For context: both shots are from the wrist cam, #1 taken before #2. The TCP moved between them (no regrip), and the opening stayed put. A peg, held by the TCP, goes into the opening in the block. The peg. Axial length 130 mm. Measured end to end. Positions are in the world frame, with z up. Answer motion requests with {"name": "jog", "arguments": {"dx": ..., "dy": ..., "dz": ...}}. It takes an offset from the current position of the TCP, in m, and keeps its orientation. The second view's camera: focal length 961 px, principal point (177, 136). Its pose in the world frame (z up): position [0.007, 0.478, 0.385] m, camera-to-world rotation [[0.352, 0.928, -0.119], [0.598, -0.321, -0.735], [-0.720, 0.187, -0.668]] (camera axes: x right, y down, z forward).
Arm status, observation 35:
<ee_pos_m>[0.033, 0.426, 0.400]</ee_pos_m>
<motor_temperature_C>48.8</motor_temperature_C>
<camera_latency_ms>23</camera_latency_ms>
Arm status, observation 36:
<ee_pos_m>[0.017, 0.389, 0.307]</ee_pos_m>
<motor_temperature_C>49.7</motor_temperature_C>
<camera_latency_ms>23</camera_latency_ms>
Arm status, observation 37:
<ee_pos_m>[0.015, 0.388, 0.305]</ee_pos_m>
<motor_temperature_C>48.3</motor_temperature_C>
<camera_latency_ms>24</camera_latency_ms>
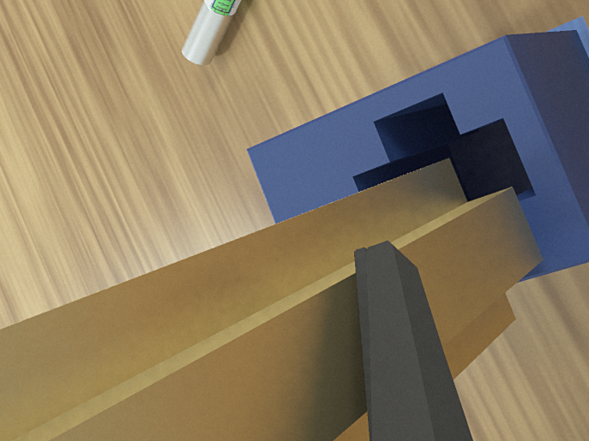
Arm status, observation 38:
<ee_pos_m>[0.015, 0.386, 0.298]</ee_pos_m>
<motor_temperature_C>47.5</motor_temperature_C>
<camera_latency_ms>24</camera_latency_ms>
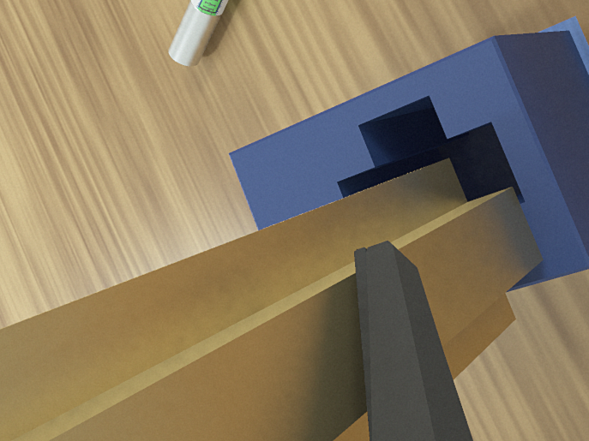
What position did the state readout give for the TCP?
[0.015, 0.386, 0.298]

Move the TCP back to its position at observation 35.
{"name": "jog", "arguments": {"dx": 0.018, "dy": 0.040, "dz": 0.102}}

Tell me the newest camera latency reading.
24 ms

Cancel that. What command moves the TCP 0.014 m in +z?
{"name": "jog", "arguments": {"dx": 0.000, "dy": 0.000, "dz": 0.014}}
